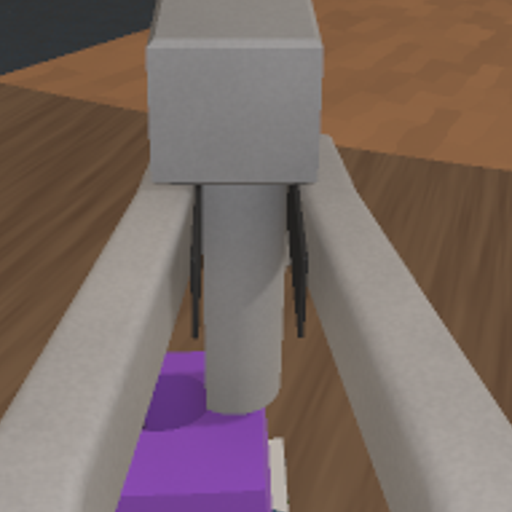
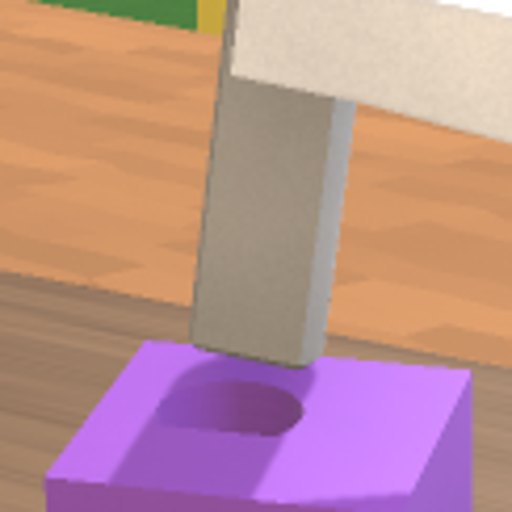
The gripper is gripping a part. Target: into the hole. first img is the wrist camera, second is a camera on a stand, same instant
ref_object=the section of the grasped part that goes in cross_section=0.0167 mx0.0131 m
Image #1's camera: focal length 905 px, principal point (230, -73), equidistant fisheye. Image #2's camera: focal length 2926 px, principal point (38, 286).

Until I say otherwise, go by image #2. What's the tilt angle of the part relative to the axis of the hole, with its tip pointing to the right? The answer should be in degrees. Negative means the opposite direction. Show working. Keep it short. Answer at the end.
Tip at (254, 350)
30 mm back along its center line: (283, 116)
If it were straight, that would be at (248, 119)
The difference has a component of 35.8 px to the right
At about 8.46 px/mm, that's 35.8 / 8.46 = 4.2 mm
Its back end leans asin(4.2 / 30) = 8° that way, so its tip points to the left
So: -8
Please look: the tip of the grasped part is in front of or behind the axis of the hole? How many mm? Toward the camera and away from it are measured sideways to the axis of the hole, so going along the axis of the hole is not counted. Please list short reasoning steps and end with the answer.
Image #2: tip at (254, 350), hole at (228, 412)
Image #1: tip at (233, 386), hole at (163, 401)
Let g be the gap along the axis, d the offset away from image #2's camera, and s the offset to the right in image #2
s ≈ 3.3 mm
In image #2 it looks 7.5 mm out along the axis: 0.9 g + 0.43 d = 7.5
In image #1 it looks 12.9 mm across the axis (right is positive): 0.99 d + 0.12 s = 12.9
Solving: g = 2.3 mm, d = 12.6 mm
So: 12.6 mm behind
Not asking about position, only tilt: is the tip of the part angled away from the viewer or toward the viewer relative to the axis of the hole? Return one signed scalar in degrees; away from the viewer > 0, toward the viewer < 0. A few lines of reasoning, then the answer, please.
If it were straight, the part would be seen about 66° from end-on
It's seen about 69° from end-on
Its back end leans 69 - 66 = 3° away from the viewer, so its tip points toward the viewer
So: -3
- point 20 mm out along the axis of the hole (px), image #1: (148, 312)
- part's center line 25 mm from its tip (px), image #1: (233, 279)
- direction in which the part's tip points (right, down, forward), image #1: [0.00, 0.97, 0.26]
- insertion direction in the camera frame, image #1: [0.09, 0.99, 0.14]
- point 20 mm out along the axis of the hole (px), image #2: (223, 256)
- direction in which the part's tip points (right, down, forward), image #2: [-0.09, 0.93, 0.35]
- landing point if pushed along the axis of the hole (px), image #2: (255, 367)
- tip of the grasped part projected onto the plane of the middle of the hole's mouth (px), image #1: (234, 396)
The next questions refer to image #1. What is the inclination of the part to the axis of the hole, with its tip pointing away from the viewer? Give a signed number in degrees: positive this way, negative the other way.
8
